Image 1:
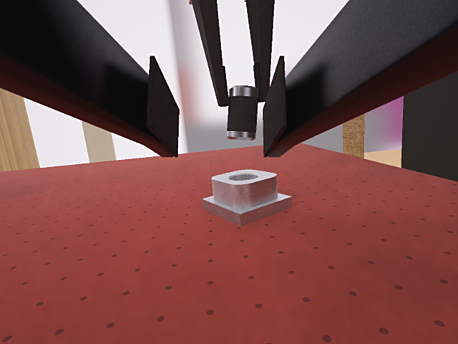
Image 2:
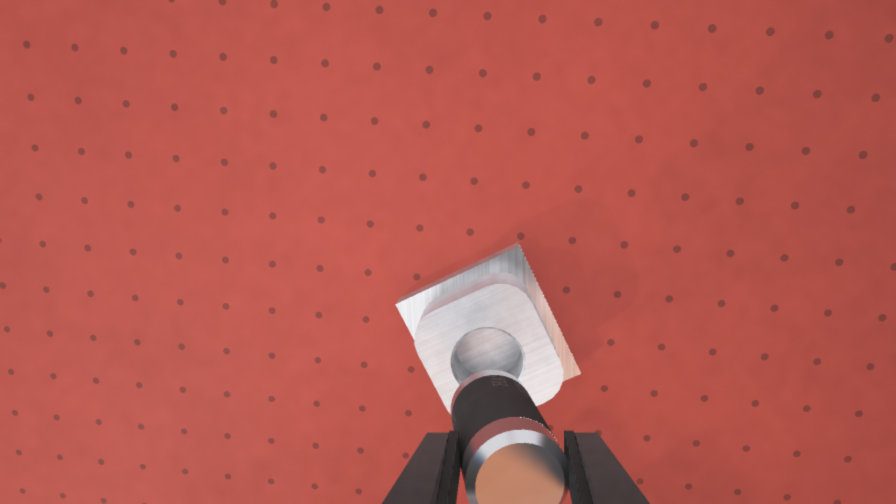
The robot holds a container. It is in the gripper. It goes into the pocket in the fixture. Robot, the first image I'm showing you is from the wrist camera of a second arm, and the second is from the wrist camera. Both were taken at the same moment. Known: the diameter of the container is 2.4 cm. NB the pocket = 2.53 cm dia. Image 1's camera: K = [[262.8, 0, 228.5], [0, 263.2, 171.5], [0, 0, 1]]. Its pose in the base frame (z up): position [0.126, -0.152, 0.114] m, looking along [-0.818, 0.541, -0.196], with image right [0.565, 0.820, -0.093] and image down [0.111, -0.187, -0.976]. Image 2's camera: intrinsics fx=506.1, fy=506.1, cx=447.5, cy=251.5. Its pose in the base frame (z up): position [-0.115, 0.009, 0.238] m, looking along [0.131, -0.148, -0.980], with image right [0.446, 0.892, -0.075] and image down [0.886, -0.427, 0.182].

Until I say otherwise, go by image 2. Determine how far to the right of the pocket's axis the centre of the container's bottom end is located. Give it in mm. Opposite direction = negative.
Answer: 0.3
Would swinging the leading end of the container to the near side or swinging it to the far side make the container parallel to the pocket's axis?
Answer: Near side
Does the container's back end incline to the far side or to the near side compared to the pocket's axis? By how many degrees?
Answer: Near side, 3 degrees
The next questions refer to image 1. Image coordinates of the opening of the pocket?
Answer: [243, 176]
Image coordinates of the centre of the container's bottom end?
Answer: [241, 139]
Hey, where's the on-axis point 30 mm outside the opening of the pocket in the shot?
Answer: [240, 141]
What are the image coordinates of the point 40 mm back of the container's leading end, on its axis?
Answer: [244, 89]
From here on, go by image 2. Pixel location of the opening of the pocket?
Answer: [488, 362]
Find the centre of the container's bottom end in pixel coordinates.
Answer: [489, 405]
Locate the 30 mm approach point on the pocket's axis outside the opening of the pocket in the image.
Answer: [488, 401]
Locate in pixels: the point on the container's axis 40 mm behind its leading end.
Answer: [518, 481]
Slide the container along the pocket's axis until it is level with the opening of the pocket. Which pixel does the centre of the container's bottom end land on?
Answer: [489, 364]
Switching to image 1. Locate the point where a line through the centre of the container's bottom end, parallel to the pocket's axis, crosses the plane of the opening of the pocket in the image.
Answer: [244, 176]
